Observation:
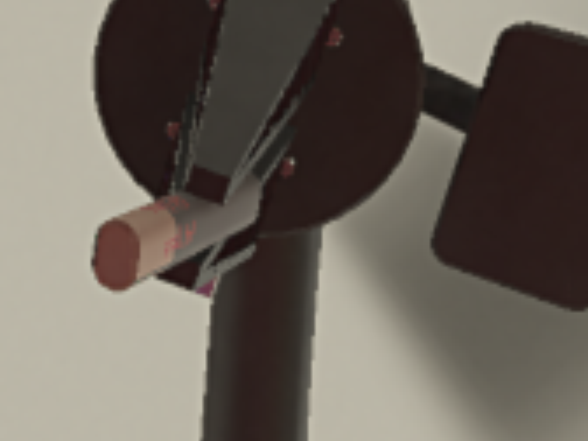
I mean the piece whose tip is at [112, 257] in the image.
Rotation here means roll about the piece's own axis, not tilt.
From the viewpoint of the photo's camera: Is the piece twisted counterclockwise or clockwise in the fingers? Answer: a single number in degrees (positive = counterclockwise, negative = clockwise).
+10.7

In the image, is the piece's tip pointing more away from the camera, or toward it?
toward

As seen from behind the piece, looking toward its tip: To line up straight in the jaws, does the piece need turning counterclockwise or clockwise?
counterclockwise

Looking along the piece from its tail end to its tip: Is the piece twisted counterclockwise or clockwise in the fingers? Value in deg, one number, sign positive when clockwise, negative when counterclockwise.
+10.7
